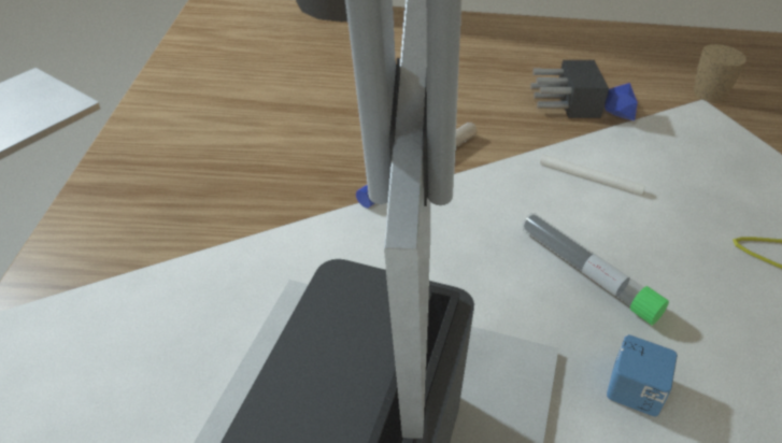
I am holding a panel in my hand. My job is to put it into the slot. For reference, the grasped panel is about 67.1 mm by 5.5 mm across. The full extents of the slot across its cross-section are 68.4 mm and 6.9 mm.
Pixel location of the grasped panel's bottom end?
[418, 326]
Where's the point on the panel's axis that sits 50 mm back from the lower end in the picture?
[415, 235]
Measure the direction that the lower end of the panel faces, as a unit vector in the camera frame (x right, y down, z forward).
[-0.01, 0.62, 0.79]
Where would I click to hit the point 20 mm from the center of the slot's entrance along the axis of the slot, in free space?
[417, 332]
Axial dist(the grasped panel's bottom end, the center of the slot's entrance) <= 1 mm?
no
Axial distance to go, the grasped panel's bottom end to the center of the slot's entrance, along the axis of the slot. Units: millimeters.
23 mm
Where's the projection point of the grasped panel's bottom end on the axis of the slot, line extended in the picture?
[418, 326]
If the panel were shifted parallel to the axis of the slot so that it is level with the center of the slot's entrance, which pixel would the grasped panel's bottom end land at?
[415, 370]
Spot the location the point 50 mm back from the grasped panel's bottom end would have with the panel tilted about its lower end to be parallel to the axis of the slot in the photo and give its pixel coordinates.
[426, 205]
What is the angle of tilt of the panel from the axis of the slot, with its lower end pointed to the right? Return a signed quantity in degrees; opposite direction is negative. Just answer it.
3
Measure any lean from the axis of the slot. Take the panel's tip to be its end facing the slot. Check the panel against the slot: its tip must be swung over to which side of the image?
Left
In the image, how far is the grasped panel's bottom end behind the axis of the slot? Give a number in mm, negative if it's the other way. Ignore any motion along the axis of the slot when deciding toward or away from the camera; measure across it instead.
0
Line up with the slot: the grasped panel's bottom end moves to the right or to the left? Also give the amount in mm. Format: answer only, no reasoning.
0 mm
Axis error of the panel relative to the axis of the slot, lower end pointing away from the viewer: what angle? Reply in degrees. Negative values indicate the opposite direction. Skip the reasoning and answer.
12
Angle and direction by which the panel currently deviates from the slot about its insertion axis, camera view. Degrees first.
14° counterclockwise
